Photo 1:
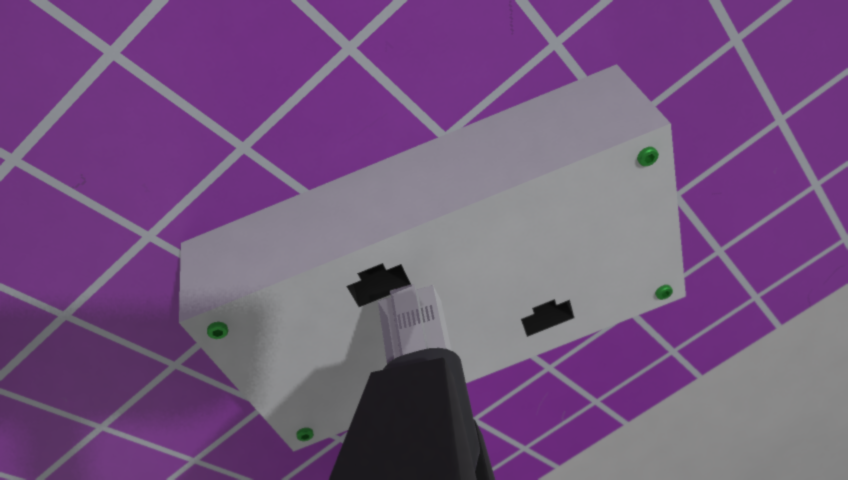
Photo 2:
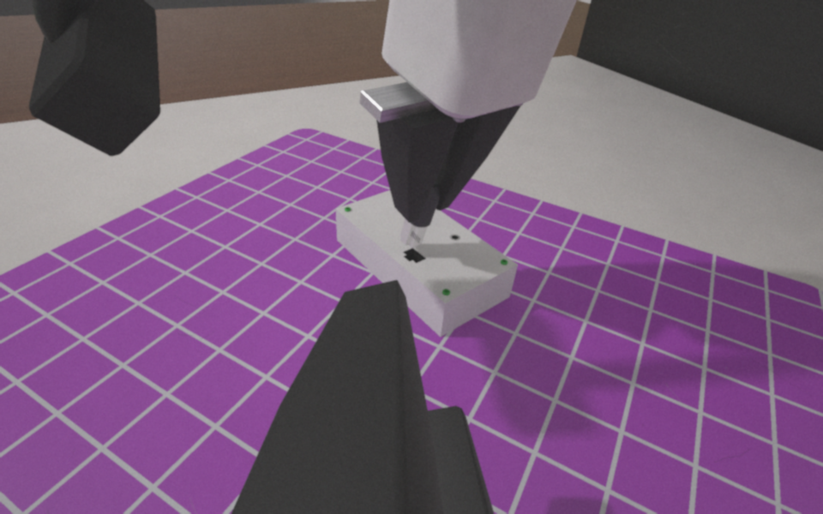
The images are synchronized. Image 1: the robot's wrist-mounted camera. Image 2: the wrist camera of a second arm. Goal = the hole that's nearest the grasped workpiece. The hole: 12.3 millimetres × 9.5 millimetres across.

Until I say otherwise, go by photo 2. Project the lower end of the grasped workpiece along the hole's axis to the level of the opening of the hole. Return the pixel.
(409, 250)

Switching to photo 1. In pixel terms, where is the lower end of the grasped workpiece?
(409, 300)

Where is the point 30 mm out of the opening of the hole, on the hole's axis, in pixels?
(410, 401)

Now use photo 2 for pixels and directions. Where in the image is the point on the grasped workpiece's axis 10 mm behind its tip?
(414, 227)

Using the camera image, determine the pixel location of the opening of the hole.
(414, 255)

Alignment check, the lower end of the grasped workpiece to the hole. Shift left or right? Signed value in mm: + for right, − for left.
3

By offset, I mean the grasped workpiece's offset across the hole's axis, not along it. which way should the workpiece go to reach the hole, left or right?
right

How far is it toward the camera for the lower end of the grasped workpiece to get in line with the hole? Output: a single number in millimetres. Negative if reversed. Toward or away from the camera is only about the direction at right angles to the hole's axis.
4

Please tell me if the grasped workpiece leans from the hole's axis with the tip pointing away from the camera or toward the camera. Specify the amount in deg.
toward, 1 degree

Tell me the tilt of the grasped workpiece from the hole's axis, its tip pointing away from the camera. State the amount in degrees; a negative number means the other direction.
-1

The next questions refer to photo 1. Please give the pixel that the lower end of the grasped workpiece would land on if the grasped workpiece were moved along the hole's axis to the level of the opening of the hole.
(402, 278)

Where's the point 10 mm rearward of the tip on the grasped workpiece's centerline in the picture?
(417, 342)

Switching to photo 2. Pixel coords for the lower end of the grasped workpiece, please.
(410, 241)

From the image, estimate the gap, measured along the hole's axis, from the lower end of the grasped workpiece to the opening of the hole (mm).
7 mm

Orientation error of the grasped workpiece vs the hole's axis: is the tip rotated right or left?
left

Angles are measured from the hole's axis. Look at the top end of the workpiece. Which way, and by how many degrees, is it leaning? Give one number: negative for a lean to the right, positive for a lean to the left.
-12°

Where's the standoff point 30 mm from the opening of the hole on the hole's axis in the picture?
(418, 210)

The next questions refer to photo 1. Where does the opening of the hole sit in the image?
(379, 286)
